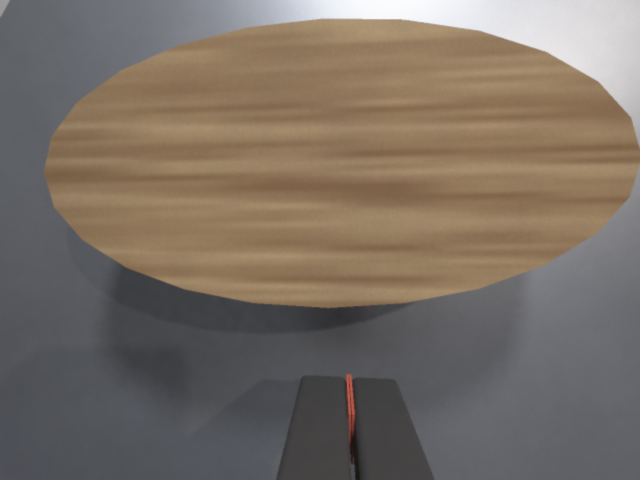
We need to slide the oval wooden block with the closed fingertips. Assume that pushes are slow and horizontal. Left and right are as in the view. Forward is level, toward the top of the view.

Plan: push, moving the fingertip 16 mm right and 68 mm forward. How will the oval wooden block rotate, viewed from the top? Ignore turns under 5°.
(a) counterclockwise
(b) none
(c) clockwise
a
